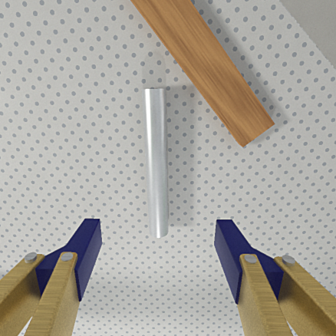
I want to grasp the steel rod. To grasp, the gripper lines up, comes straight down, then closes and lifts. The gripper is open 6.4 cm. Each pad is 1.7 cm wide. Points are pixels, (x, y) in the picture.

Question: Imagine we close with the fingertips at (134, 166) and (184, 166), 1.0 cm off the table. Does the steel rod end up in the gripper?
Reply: Yes
